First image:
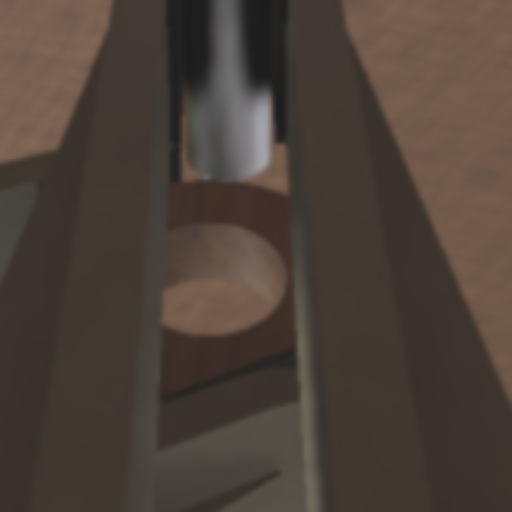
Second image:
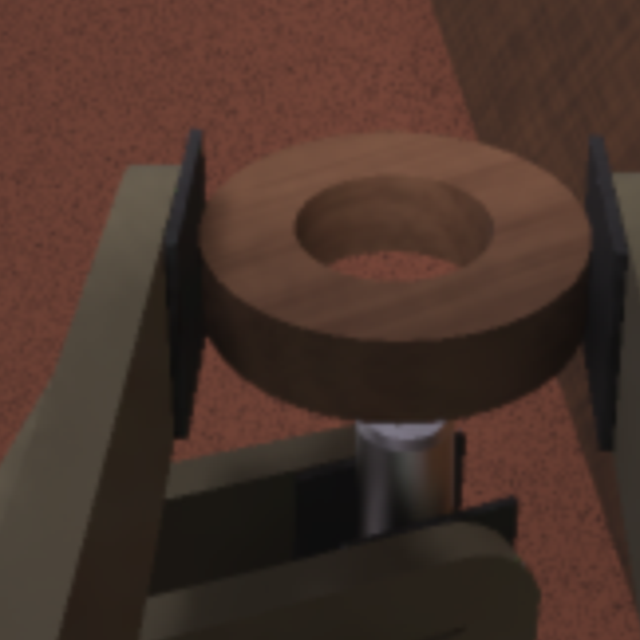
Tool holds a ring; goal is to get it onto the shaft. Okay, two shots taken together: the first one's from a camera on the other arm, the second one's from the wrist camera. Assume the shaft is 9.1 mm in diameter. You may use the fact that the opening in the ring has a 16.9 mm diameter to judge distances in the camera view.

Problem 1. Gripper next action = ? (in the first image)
It's lined up and straight, so slide it straight on.

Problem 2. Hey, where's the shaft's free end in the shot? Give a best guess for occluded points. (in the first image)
(227, 158)

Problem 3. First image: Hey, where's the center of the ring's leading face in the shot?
(208, 276)

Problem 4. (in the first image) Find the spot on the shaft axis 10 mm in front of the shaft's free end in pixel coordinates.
(227, 234)

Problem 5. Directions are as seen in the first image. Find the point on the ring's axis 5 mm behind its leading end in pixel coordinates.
(209, 312)

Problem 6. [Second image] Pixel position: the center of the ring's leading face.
(393, 305)

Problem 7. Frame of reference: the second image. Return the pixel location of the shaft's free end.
(405, 412)

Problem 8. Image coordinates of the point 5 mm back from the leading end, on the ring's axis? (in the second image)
(393, 255)

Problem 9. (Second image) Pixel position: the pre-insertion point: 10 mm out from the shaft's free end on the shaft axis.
(406, 321)

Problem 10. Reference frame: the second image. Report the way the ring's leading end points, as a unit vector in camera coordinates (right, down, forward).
[0.02, 0.92, 0.39]

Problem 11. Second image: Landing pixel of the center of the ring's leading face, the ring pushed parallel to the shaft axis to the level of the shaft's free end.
(392, 432)

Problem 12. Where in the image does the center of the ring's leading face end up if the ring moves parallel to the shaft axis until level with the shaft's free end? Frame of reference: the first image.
(207, 172)
